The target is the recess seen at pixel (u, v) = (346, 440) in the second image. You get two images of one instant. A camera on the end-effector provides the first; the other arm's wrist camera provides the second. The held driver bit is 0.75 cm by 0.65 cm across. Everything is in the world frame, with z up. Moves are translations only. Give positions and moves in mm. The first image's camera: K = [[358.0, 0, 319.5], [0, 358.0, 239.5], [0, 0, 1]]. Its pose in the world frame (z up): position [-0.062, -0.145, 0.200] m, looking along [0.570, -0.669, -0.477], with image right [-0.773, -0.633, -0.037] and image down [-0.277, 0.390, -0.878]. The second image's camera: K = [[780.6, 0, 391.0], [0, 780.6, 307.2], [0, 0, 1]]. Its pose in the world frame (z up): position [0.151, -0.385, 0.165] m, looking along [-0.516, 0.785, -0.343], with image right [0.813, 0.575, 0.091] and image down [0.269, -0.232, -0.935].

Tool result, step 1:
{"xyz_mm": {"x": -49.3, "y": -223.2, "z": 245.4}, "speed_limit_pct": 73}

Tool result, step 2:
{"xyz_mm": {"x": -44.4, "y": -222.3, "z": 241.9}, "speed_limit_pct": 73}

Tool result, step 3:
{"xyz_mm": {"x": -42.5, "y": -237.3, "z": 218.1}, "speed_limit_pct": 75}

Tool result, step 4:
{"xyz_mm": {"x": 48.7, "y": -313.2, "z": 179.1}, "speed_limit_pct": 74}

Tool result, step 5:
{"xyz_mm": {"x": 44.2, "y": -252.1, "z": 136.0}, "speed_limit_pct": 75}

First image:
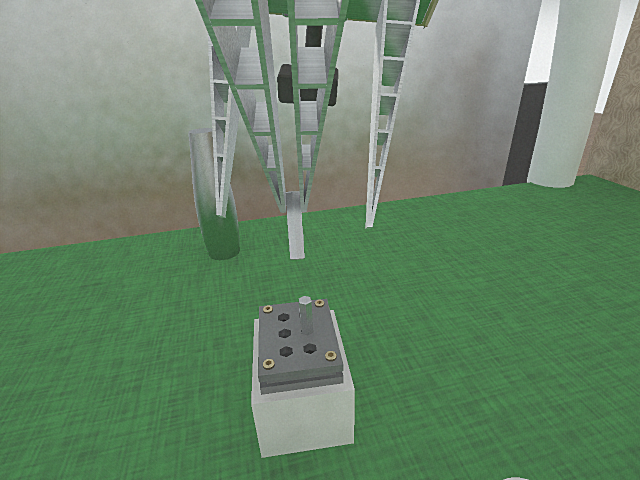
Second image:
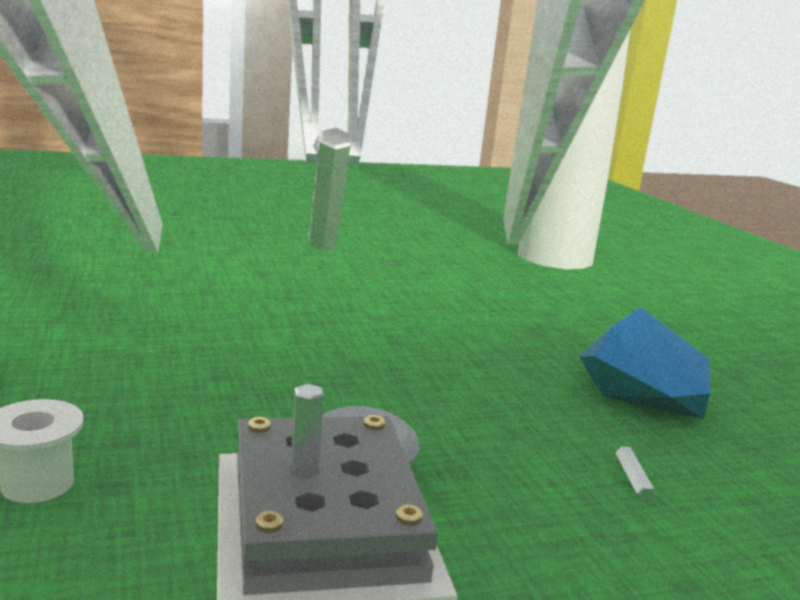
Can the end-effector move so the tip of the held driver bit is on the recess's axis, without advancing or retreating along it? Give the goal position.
{"x": 50.1, "y": -244.0, "z": 136.0}
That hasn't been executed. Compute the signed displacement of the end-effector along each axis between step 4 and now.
{"x": -4.5, "y": 61.1, "z": -43.1}
